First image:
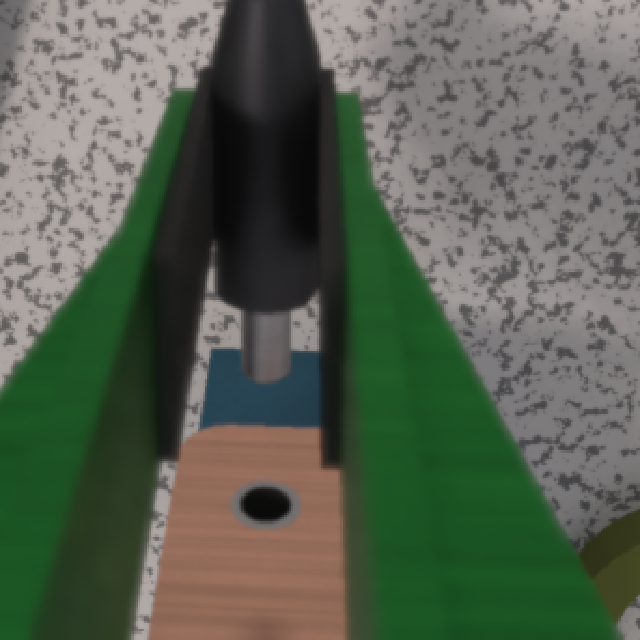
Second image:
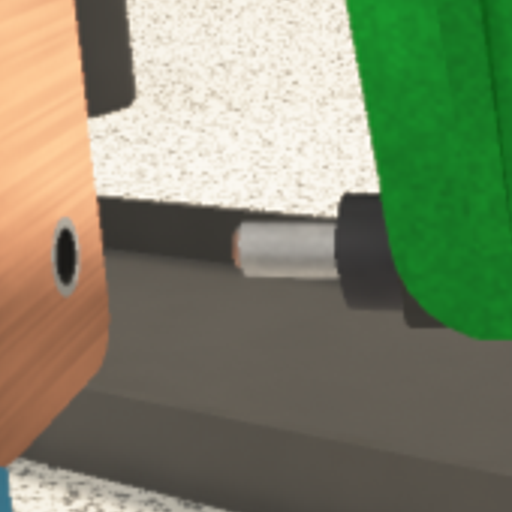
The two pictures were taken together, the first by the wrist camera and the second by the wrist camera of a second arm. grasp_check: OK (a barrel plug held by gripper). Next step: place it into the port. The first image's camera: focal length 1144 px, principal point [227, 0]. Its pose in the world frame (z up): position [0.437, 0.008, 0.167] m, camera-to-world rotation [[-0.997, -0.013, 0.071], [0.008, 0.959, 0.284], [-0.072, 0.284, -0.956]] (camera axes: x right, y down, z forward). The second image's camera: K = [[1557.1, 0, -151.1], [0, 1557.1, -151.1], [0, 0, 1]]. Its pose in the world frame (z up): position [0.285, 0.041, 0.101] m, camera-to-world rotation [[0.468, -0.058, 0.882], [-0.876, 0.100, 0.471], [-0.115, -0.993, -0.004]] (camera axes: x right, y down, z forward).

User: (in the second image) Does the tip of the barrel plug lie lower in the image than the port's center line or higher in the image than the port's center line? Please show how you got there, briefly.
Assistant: Tip at [237, 248], port at [65, 256]
Gap along the axis ≈ 18.8 mm
Pushed straight in, it lands at [64, 244]
Its miss has a component of 11.6 px toward the top of the picture
Scale that way ≈ 9.6 px/mm
Offset = 11.6 / 9.6 = 1.2 mm
Answer: Higher
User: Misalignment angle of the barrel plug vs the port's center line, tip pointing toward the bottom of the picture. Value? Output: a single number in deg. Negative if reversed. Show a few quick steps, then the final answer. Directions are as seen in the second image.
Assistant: Tip at [237, 248]
10 mm back along its center line: [338, 250]
If it were straight, that would be at [338, 250]
The difference has a component of 0.0 px toward the bottom of the picture
At about 10.46 px/mm, that's 0.0 / 10.46 = 0.0 mm
Its back end leans asin(0.0 / 10) = 0° that way
Answer: 0
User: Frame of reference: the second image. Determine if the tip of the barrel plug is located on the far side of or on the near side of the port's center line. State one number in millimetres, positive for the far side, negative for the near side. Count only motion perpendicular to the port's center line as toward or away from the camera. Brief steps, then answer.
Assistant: The second image: tip at [237, 248], port at [65, 256]
The first image: tip at [265, 373], port at [265, 504]
Let g be the gap along the axis, d the offset away from the second image's camera, and s the offset downward in the second image
s ≈ -1.2 mm
In the second image it looks 17.4 mm out along the axis: 0.93 g + 0.36 d = 17.4
In the first image it looks 0.0 mm across the axis (right is positive): -0.95 d + 0.32 s = 0.0
Solving: g = 18.9 mm, d = -0.4 mm
Answer: -0.4
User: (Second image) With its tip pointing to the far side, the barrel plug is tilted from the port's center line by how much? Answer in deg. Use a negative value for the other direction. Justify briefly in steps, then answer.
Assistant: If it were straight, the barrel plug would be seen about 75° from end-on
It's seen about 75° from end-on
Its back end leans 75 - 75 = 0°
Answer: 0
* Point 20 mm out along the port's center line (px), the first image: [265, 357]
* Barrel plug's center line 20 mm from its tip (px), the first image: [266, 211]
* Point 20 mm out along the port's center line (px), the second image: [251, 260]
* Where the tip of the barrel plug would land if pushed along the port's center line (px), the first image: [265, 512]
